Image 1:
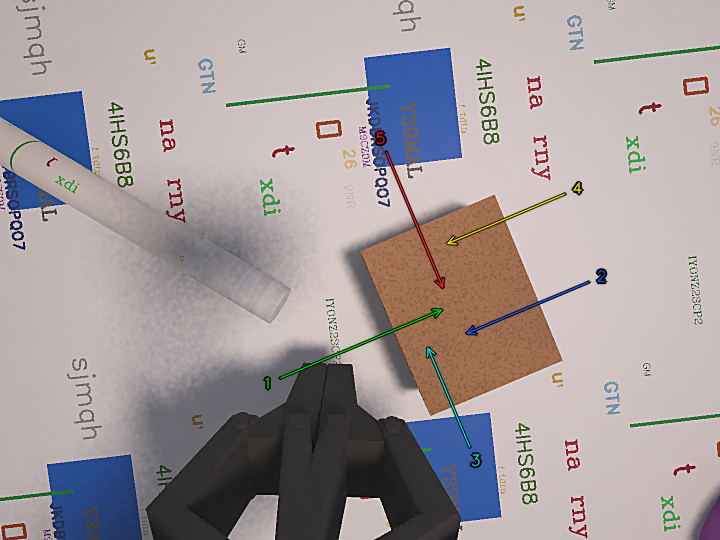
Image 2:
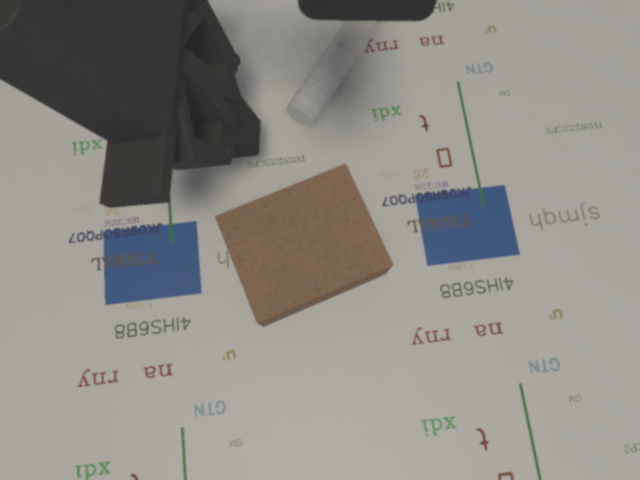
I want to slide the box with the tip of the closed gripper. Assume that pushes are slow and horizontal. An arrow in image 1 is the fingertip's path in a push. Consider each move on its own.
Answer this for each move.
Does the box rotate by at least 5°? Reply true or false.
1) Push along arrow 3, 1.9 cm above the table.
true
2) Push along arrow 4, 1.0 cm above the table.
true
